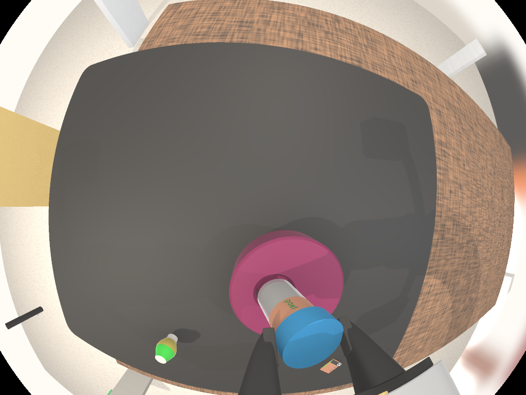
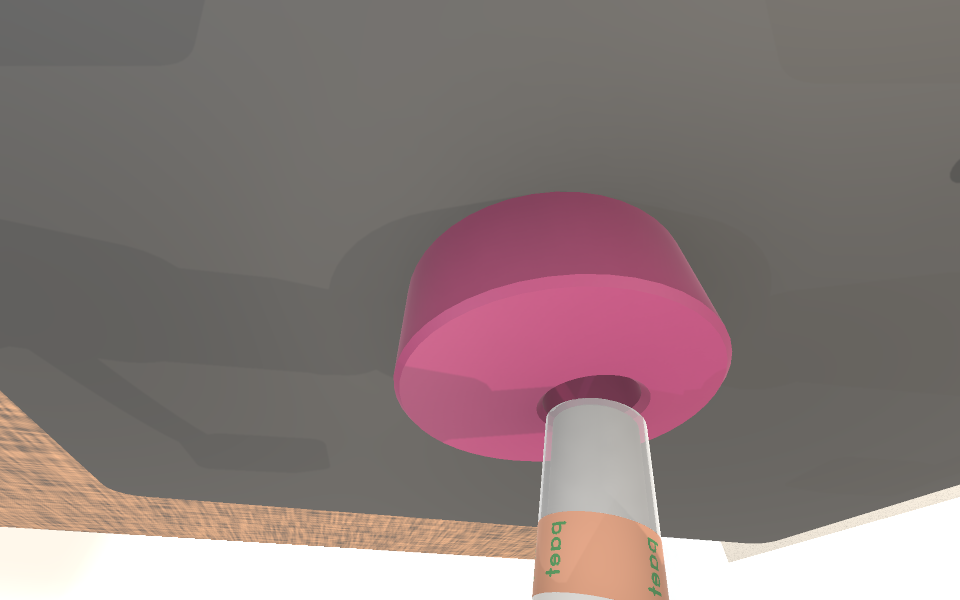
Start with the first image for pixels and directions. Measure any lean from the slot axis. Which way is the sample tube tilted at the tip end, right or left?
Left

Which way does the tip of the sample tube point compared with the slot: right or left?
Left

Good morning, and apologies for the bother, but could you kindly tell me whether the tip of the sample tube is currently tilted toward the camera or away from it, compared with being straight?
Toward

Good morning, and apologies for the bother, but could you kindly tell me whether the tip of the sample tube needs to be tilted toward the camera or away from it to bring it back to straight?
Away

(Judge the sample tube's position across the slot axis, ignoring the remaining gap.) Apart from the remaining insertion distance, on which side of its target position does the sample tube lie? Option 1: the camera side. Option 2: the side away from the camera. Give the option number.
1

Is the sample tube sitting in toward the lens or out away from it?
in

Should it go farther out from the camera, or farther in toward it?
Farther out from the camera, 1.1 mm.
